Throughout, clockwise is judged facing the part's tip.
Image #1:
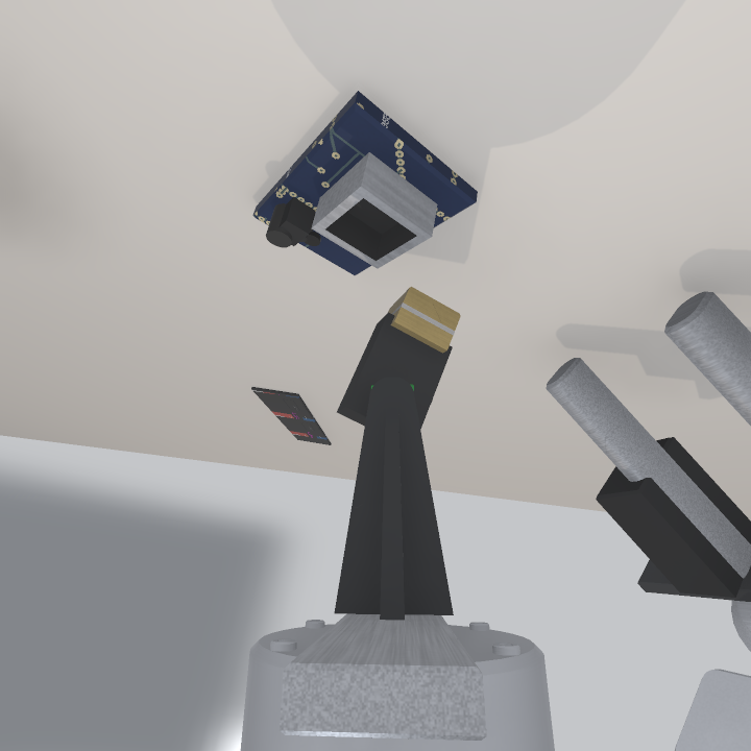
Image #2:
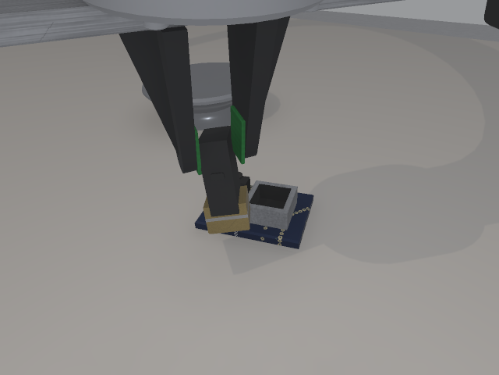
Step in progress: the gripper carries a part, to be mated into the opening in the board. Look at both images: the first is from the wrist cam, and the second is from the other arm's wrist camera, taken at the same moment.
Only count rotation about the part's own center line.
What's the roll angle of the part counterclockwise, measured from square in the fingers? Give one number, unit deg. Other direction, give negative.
23
